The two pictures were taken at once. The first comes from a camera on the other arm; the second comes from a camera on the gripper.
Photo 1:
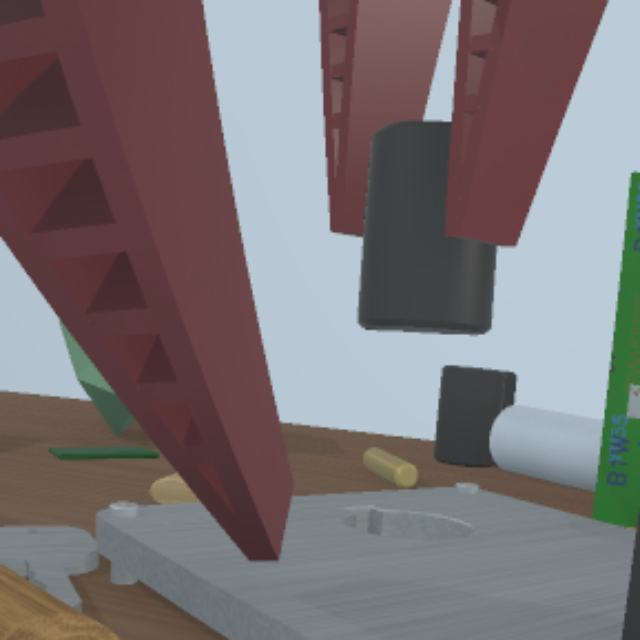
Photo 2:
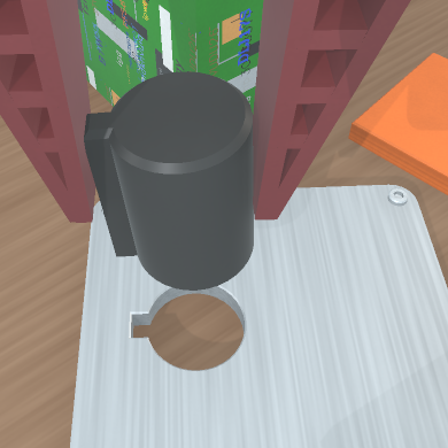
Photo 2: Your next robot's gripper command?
Swing the held piece's upper end 3.2° right, pivoting on its leading end. Move the held piece 0.6 mm left and 1.2 mm farther from the camera. Then guide it straight in.
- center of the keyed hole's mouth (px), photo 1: (408, 524)
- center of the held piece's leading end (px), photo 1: (424, 330)
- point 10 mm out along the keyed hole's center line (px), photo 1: (413, 472)
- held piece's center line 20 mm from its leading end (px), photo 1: (431, 223)
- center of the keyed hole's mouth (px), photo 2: (195, 323)
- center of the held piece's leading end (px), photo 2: (195, 242)
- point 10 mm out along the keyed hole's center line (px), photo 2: (194, 302)
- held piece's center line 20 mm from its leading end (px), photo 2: (186, 180)
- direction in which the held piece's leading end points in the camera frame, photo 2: [0.10, 0.66, 0.74]
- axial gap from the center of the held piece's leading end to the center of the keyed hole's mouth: 36.6 mm
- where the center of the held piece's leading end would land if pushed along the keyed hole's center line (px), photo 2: (197, 327)
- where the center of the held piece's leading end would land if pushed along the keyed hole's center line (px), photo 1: (405, 525)
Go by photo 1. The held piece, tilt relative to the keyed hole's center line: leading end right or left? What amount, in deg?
2.1° right
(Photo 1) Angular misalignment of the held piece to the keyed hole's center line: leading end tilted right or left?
right
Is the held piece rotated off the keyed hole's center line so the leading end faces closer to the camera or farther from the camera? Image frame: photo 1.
closer
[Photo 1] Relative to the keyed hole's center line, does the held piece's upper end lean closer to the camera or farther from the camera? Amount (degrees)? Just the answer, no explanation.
2.4° farther
